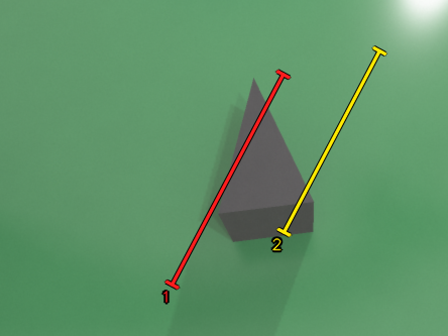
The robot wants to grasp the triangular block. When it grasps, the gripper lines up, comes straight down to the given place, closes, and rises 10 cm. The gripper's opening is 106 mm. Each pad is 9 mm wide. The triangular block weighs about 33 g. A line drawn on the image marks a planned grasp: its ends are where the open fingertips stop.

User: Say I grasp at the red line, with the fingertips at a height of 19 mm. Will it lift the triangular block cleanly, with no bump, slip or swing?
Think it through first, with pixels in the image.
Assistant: Open fingertips: (172, 284) and (283, 74)
Way in: clear.
The fingers overlap it by 16 mm from their tips.
Width at the pads: 30 mm
Once gripped, the pads press on it about 15° from head-on.
Weight: about 33 g
Center of mass: (265, 178), 22 mm horizontally from the middle of where it's gripped
The pads can hold that.
Answer: Yes
